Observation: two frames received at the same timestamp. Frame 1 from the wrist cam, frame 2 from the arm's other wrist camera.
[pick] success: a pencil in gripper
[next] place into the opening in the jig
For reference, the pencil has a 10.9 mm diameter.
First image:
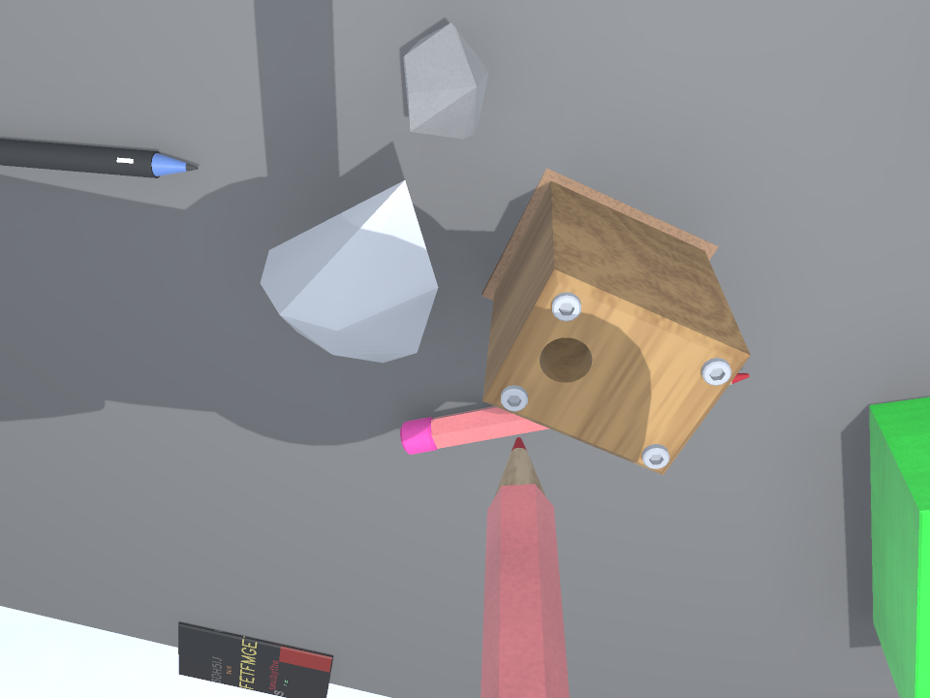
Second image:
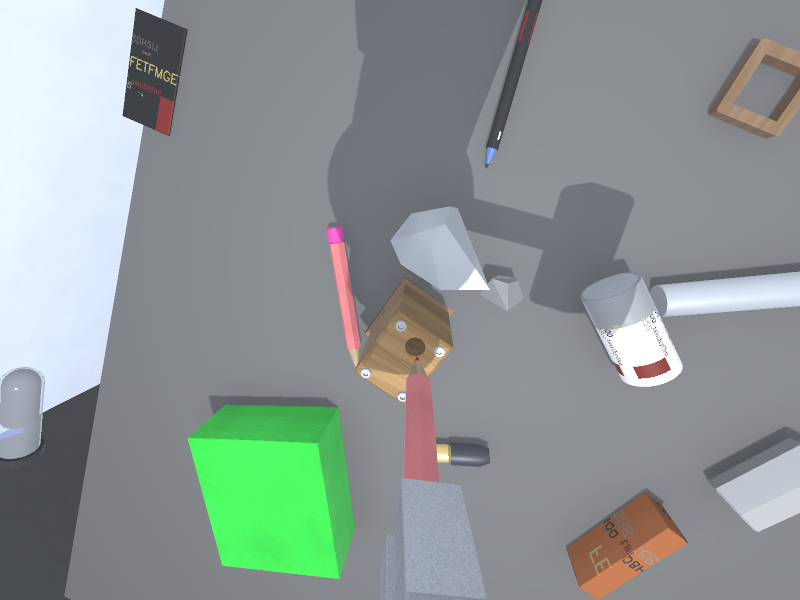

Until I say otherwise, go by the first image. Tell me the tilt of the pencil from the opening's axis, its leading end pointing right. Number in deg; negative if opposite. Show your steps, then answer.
Leading end at (518, 439)
50 mm back along its center line: (523, 649)
If it were straight, that would be at (510, 664)
The difference has a component of 13.6 px right
At about 7.62 px/mm, that's 13.6 / 7.62 = 1.8 mm
Its back end leans asin(1.8 / 50) = 2° that way, so its leading end points left
So: -2

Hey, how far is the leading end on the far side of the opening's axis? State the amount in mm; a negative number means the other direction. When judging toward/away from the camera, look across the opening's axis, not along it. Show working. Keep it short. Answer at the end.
The first image: leading end at (518, 439), opening at (565, 360)
The second image: leading end at (417, 357), opening at (415, 347)
Let g be the gap along the axis, d the offset away from the first image's camera, and s the offset to the right in the first image
s ≈ -9.4 mm
In the first image it looks 14.2 mm out along the axis: 0.51 g + 0.86 d + 0.04 s = 14.2
In the second image it looks 1.4 mm across the axis (right is positive): -1.0 d - 0.05 s = 1.4
Solving: g = 30.1 mm, d = -0.9 mm
So: -0.9

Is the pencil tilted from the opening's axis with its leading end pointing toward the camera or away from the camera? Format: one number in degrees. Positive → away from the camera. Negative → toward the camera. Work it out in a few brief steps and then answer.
If it were straight, the pencil would be seen about 36° from end-on
It's seen about 33° from end-on
Its back end leans 36 - 33 = 3° toward the camera, so its leading end points away from the camera
So: 3

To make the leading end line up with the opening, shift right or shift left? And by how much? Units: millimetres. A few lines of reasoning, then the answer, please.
Leading end at (518, 439), opening at (565, 360)
Gap along the axis ≈ 30.0 mm
Pushed straight in, it lands at (521, 357)
Its miss has a component of 43.8 px left
Scale that way ≈ 4.65 px/mm
Offset = 43.8 / 4.65 = 9.4 mm
So: Right, 9.4 mm
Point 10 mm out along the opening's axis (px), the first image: (567, 385)
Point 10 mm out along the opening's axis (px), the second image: (414, 355)
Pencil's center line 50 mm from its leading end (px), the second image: (419, 437)
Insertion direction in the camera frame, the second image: [0.10, -0.31, 0.95]
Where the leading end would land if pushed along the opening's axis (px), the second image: (419, 331)

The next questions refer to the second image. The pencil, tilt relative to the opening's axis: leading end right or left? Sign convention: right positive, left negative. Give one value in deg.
-3

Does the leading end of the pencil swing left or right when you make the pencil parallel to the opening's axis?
Right
